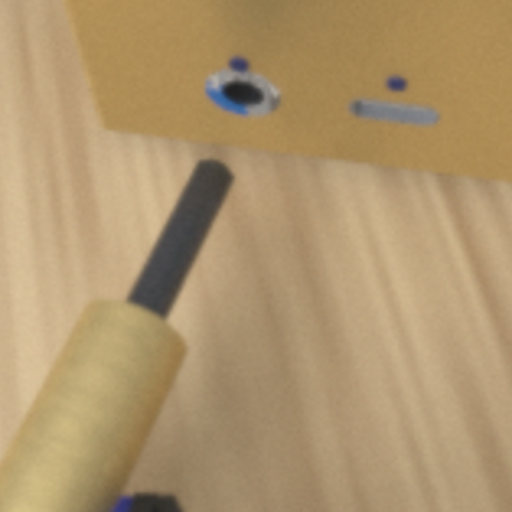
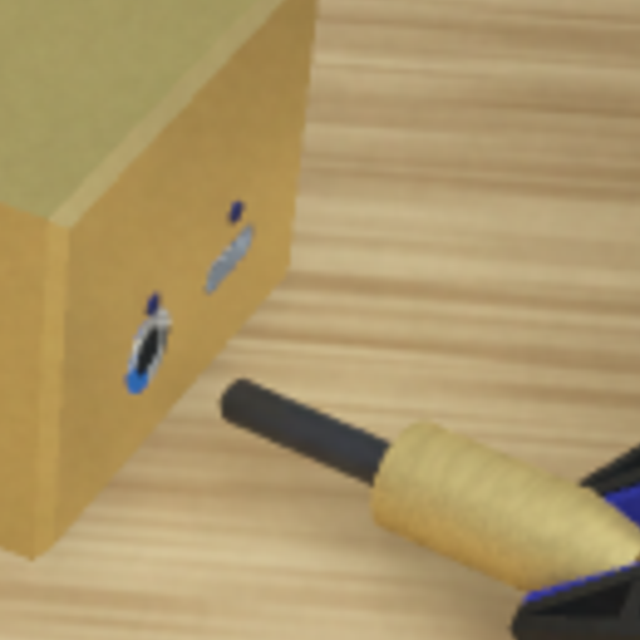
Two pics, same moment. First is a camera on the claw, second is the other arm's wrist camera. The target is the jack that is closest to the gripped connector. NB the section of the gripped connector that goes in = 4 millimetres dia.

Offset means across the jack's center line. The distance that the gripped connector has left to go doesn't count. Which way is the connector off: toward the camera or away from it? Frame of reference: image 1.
Away from the camera, 1.1 mm.

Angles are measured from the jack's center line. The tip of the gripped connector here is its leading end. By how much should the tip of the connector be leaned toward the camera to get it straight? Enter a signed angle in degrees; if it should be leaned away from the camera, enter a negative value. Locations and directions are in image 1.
3°

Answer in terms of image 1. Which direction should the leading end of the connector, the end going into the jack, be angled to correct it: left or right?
left

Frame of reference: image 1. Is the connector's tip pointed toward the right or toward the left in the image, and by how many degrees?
Toward the right, 11°

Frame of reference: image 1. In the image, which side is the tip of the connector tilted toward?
Right

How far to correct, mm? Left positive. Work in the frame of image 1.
-0.7 mm

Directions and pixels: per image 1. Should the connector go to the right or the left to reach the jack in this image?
The right
